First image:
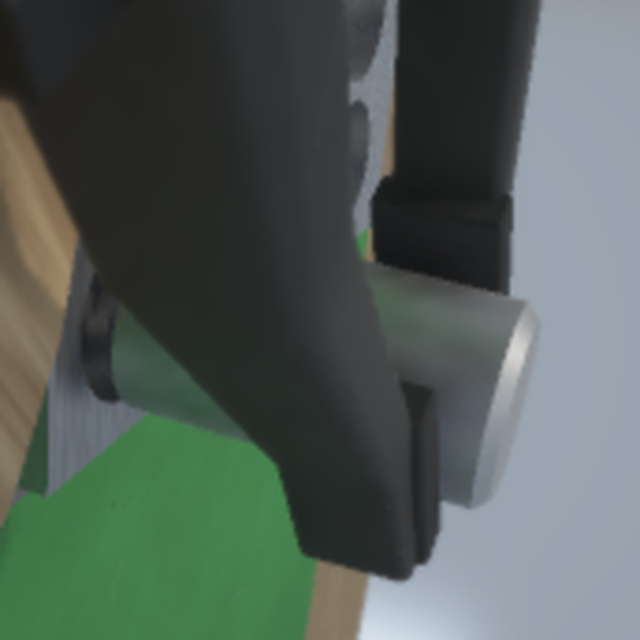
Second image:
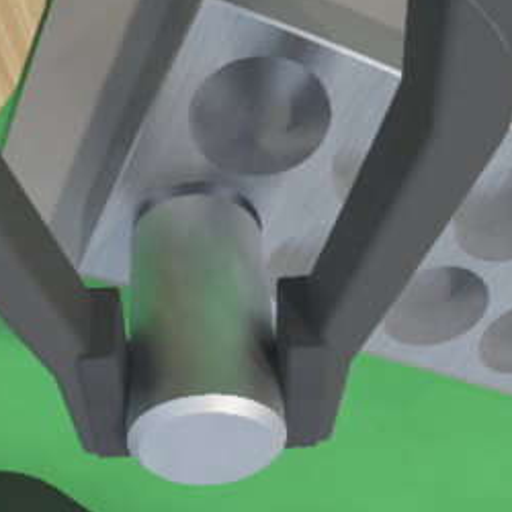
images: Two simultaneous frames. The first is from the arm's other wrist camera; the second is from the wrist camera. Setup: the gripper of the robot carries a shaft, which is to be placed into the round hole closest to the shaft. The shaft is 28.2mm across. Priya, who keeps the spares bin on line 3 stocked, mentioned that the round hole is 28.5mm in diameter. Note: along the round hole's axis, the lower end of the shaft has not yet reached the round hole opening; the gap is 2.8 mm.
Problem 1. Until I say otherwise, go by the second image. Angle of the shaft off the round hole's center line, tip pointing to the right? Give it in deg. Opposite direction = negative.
0

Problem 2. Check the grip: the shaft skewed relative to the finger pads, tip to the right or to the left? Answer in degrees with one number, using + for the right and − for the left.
0

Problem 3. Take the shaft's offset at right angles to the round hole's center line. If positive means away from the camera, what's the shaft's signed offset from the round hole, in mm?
-1.0 mm

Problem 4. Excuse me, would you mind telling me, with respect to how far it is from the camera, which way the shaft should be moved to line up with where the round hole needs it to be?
Farther from the camera

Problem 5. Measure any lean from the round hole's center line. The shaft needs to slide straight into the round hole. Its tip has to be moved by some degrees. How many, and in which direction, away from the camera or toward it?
3 degrees, away from the camera.

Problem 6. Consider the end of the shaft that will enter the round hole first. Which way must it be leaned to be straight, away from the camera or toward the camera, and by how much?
Away from the camera, 3°
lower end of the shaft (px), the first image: (147, 308)
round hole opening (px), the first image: (133, 307)
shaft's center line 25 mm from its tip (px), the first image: (311, 353)
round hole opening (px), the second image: (197, 233)
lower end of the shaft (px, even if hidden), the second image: (195, 238)
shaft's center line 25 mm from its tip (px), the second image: (200, 325)
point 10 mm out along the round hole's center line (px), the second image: (199, 264)
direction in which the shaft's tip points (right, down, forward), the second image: [0.00, -0.78, 0.63]
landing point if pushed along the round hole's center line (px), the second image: (195, 230)
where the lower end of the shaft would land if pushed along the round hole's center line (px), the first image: (130, 304)

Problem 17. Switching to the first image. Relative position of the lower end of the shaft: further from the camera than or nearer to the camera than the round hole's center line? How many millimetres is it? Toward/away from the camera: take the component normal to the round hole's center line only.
1.0 mm nearer

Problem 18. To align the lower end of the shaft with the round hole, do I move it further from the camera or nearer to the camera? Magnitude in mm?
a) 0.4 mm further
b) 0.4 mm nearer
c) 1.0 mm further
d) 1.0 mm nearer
c
